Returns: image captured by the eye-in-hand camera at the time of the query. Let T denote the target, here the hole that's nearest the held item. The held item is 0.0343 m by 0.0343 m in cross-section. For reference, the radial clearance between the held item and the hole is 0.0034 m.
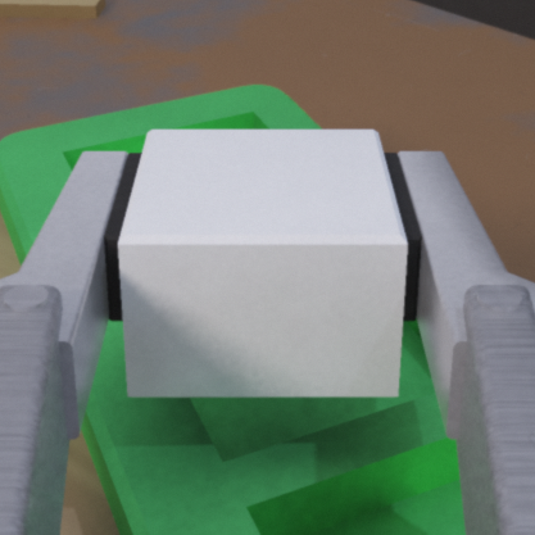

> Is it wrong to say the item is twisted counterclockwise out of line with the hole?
Yes
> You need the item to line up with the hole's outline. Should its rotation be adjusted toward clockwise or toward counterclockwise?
It should be adjusted toward counterclockwise.
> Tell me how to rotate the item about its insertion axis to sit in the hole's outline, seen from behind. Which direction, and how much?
Counterclockwise, 23 degrees
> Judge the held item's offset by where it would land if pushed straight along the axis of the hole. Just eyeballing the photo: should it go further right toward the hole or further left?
It should go further right.
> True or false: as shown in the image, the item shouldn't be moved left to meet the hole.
True
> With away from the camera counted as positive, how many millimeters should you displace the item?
7 mm
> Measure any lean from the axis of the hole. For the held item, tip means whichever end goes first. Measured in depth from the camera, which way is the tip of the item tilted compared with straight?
Toward the camera
